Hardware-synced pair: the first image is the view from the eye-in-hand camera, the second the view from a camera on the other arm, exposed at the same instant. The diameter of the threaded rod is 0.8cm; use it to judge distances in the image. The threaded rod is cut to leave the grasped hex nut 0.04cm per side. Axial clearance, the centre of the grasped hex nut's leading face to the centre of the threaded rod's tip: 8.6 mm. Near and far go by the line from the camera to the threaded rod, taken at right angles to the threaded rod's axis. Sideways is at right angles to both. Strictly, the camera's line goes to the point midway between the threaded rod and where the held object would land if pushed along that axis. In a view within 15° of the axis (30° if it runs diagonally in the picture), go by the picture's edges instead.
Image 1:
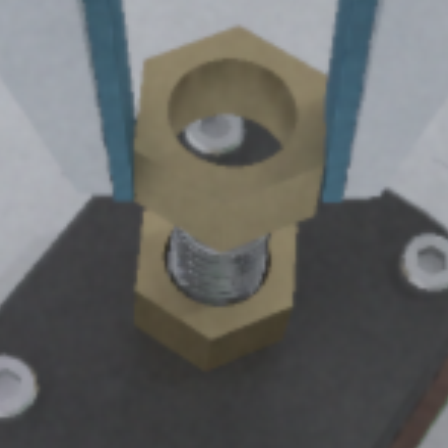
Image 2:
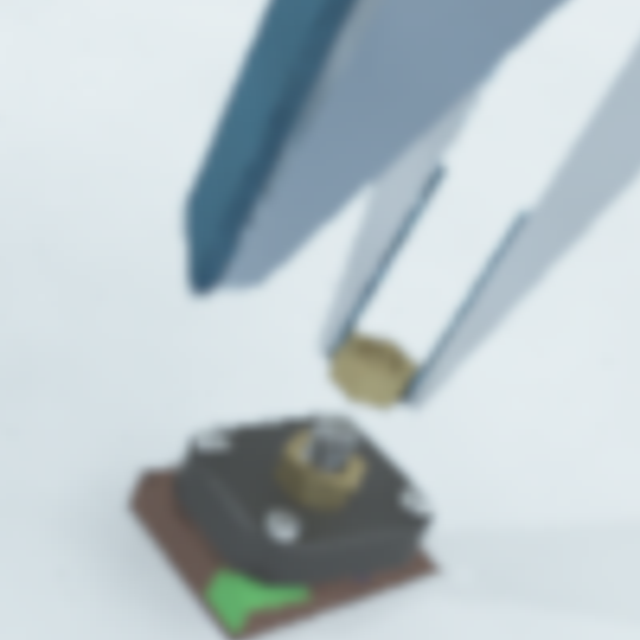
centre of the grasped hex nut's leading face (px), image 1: (227, 166)
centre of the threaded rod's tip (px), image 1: (225, 210)
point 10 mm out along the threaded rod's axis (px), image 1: (236, 141)
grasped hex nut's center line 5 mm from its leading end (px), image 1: (230, 126)
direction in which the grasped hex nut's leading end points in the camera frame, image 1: [-0.05, 0.47, 0.88]
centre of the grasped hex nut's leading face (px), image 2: (364, 385)
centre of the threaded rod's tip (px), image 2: (341, 425)
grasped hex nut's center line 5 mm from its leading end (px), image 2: (375, 364)
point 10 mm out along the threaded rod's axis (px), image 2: (362, 381)
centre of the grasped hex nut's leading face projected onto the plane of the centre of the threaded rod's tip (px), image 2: (346, 423)
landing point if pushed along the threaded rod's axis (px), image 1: (218, 224)

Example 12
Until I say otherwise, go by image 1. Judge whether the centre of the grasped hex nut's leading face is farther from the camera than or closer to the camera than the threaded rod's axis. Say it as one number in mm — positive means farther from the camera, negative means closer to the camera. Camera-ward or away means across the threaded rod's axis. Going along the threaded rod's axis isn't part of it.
-1.3

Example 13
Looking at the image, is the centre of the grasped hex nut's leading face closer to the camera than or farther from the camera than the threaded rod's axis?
closer

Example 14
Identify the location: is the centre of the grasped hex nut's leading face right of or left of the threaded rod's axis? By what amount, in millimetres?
0.4 mm left
